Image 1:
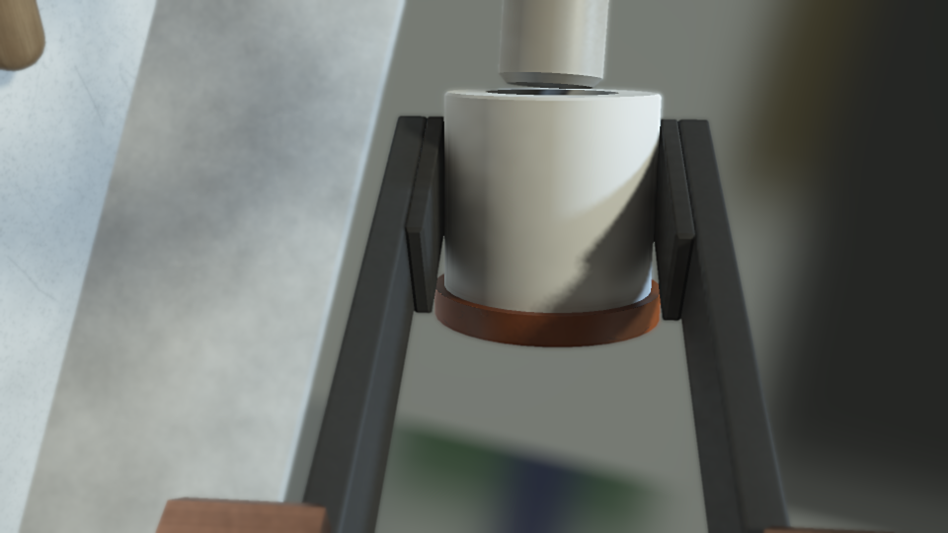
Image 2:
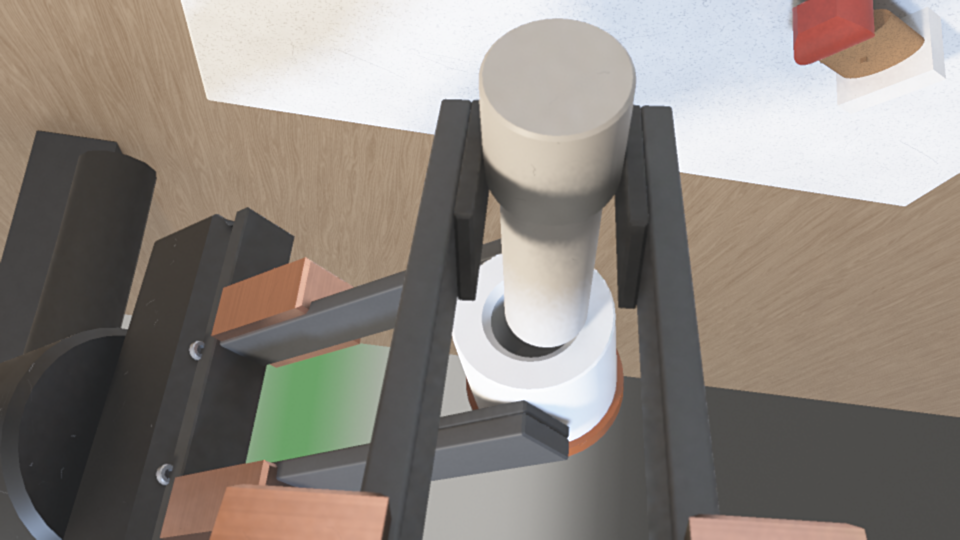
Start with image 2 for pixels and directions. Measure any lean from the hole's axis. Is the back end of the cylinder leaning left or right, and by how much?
Right, 5°
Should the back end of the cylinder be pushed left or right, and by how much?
Left, 5°
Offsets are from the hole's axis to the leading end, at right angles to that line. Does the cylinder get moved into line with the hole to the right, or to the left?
left
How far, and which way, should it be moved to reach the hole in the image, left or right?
2.7 mm left
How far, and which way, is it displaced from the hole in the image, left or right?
2.7 mm right
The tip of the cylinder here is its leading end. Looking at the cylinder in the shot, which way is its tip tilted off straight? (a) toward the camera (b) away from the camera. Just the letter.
b
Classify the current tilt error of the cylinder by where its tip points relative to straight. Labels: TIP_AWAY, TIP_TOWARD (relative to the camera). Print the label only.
TIP_AWAY
